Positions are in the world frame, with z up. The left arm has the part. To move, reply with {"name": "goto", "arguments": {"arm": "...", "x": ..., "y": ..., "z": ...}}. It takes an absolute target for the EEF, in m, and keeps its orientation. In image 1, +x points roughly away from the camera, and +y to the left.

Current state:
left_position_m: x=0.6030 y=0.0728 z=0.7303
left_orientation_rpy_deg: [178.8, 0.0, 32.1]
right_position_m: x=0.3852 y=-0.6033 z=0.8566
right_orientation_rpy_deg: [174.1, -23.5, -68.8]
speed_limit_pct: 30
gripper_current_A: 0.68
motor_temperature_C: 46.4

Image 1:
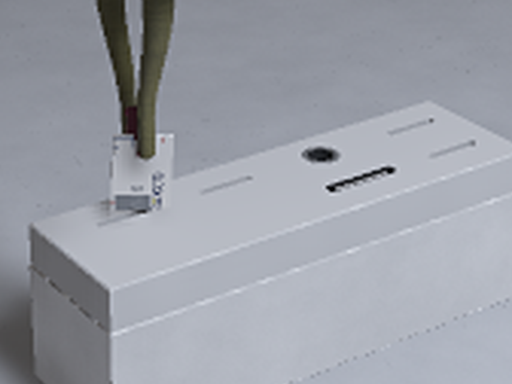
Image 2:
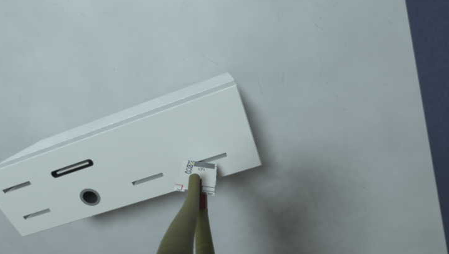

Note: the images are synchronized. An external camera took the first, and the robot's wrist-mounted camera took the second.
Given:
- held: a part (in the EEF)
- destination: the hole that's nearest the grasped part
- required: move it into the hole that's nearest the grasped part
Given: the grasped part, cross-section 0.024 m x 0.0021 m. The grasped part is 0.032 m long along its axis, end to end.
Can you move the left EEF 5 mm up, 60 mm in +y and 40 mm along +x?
{"name": "goto", "arguments": {"arm": "left", "x": 0.6430, "y": 0.1328, "z": 0.7353}}
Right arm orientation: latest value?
[174.1, -23.5, -68.8]
